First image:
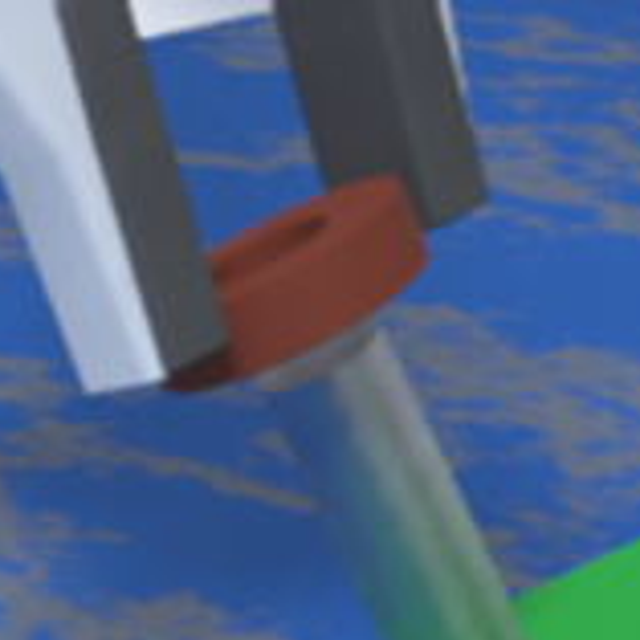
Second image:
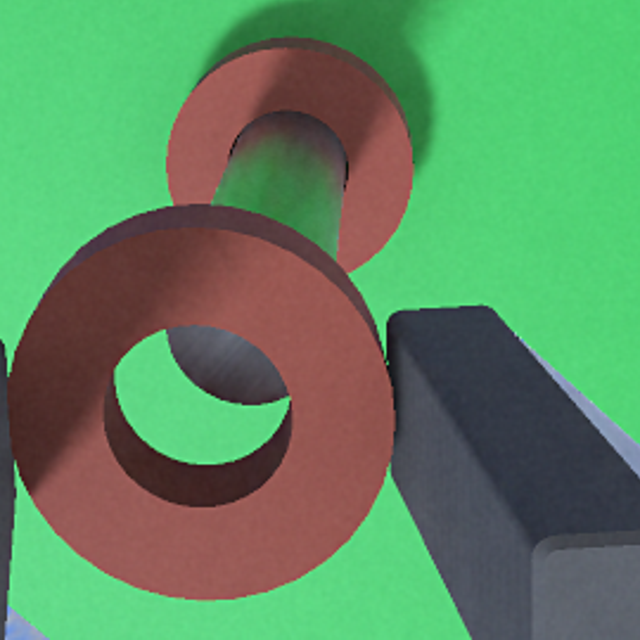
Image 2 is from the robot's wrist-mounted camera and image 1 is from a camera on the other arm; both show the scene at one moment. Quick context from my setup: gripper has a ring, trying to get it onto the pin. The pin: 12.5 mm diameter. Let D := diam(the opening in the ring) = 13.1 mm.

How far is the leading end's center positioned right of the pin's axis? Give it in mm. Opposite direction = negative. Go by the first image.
-0.8
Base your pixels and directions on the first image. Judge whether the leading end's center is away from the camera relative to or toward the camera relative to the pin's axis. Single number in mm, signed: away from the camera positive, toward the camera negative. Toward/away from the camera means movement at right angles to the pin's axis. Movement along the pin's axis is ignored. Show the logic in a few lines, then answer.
The first image: leading end at (292, 322), pin at (318, 354)
The second image: leading end at (202, 380), pin at (245, 329)
Let g be the gap along the axis, d the offset away from the first image's camera, and s the offset to the right in the first image
s ≈ -0.8 mm
In the first image it looks 4.0 mm out along the axis: 0.94 g + 0.33 d = 4.0
In the second image it looks 4.5 mm out along the axis: 0.36 g - 0.85 d + 0.4 s = 4.5
Solving: g = 5.4 mm, d = -3.4 mm
Final answer: -3.4
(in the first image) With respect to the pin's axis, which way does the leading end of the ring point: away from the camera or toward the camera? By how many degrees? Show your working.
If it were straight, the ring would be seen about 71° from end-on
It's seen about 76° from end-on
Its tail end leans 76 - 71 = 5° away from the camera, so its leading end points toward the camera
Final answer: toward, 5 degrees
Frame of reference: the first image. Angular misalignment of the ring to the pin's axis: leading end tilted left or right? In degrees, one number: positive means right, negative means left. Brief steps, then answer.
Leading end at (292, 322)
10 mm back along its center line: (251, 232)
If it were straight, that would be at (251, 235)
The difference has a component of 2.0 px right
At about 11.37 px/mm, that's 2.0 / 11.37 = 0.2 mm
Its tail end leans asin(0.2 / 10) = 1° that way, so its leading end points left
Final answer: -1
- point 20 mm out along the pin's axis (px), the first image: (235, 182)
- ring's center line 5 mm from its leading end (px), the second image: (199, 403)
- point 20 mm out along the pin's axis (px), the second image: (217, 437)
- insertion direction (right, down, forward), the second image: [0.20, -0.18, 0.96]
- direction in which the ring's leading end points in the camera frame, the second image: [0.13, -0.13, 0.98]
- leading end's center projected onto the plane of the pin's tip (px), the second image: (211, 353)
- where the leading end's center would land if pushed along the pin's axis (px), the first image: (315, 368)
